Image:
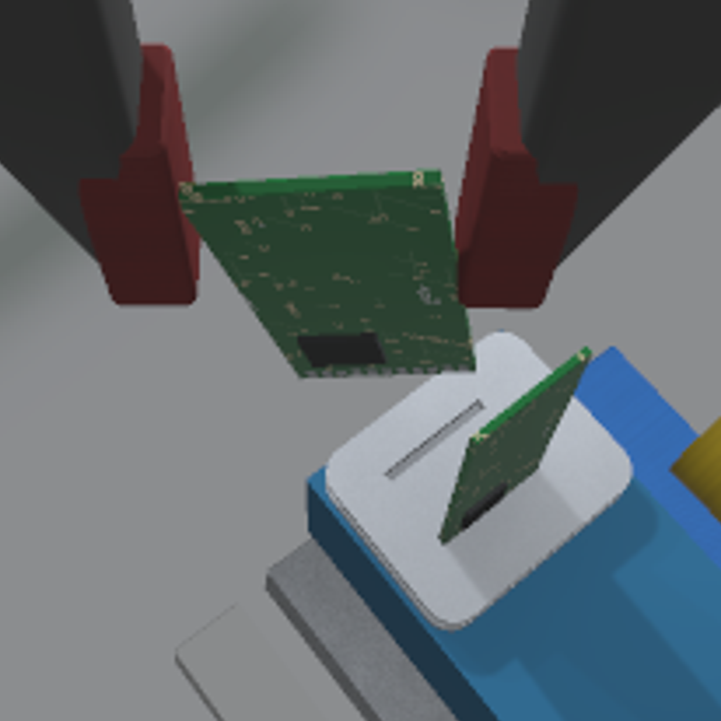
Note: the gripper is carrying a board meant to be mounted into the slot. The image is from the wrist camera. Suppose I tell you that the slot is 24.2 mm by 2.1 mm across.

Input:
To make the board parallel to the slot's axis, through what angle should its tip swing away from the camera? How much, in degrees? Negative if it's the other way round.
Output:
-8
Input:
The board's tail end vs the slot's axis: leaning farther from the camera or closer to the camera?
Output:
closer
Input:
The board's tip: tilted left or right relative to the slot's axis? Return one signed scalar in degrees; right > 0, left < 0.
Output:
+7
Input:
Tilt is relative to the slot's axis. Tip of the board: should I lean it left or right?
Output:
Left.
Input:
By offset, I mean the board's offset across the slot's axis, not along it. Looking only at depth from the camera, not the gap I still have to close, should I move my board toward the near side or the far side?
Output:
Toward the far side.
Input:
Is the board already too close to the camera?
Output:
Yes
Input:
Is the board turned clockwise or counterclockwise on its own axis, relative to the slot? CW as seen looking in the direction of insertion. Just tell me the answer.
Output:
clockwise
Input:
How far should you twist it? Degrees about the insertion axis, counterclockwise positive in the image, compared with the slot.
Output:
+39
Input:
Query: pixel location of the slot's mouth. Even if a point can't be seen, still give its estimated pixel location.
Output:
(435,440)
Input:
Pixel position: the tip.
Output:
(387,370)
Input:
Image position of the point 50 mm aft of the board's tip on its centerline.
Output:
(333,245)
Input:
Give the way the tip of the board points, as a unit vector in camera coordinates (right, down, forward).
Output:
[0.14, 0.33, 0.93]
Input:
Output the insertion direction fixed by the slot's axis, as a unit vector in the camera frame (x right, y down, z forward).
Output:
[-0.01, 0.44, 0.90]
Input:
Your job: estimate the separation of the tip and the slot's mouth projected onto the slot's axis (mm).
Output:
83.2 mm
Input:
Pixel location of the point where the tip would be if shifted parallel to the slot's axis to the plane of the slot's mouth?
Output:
(368,528)
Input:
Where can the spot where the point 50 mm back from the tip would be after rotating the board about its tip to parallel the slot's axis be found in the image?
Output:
(409,191)
